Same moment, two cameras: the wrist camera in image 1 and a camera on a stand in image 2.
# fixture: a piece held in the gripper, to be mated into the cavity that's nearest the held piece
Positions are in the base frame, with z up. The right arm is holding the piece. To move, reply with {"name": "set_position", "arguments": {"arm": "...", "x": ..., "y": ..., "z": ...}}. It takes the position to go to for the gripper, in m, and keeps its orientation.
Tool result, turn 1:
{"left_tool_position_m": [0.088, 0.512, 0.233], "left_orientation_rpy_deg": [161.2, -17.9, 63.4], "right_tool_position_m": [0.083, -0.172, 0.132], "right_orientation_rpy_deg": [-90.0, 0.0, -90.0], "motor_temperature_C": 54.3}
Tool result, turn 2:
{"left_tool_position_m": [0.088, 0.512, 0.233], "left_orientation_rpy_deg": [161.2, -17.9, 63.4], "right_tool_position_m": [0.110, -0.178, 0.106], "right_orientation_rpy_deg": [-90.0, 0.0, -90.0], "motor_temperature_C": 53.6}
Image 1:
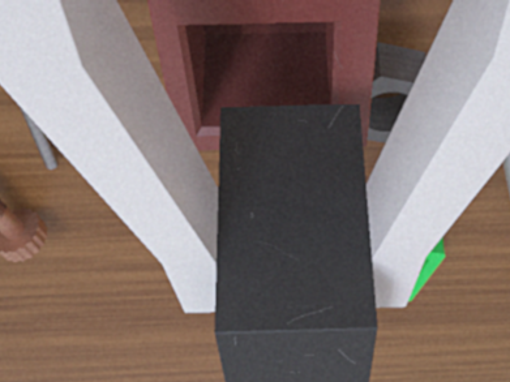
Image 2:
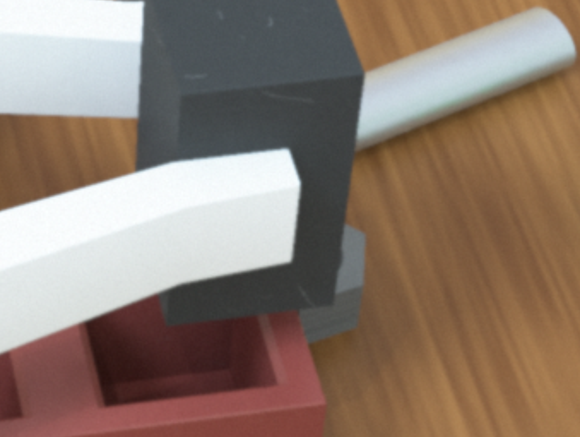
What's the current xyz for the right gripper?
[0.110, -0.178, 0.106]
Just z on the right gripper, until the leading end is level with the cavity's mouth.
{"name": "set_position", "arguments": {"arm": "right", "x": 0.110, "y": -0.178, "z": 0.095}}
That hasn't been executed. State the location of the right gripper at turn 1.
[0.083, -0.172, 0.132]
